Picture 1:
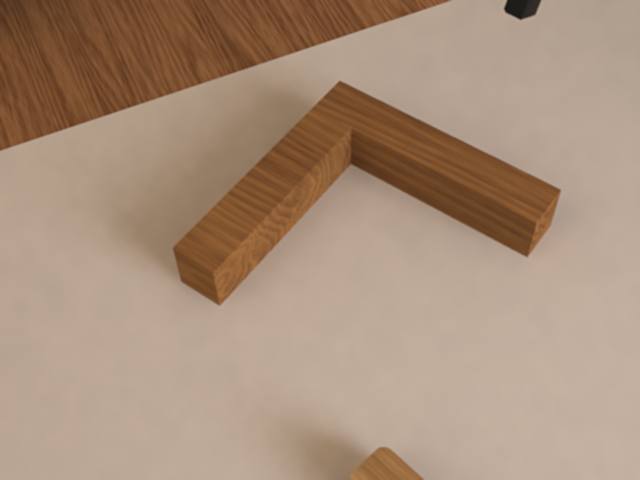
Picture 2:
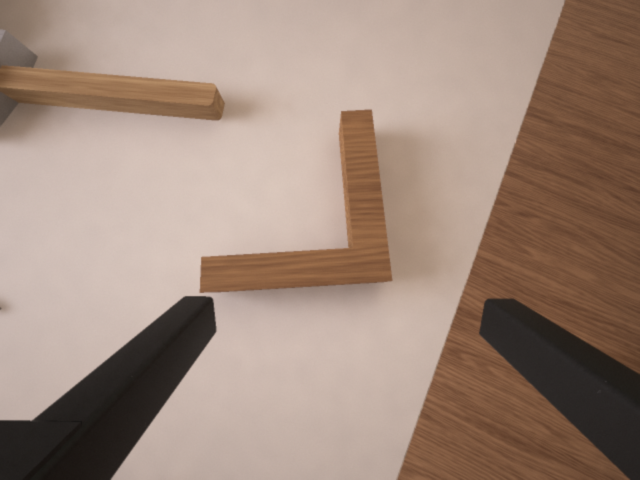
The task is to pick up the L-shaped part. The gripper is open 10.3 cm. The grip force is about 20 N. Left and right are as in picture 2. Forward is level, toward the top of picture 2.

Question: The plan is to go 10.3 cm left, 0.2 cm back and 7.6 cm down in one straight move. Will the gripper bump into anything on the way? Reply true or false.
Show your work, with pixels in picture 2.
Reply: Path of the gripper's tip: (347, 314) to (189, 306)
Height above the table: 12.9 cm to 5.3 cm
Nothing is in the way.
Answer: false
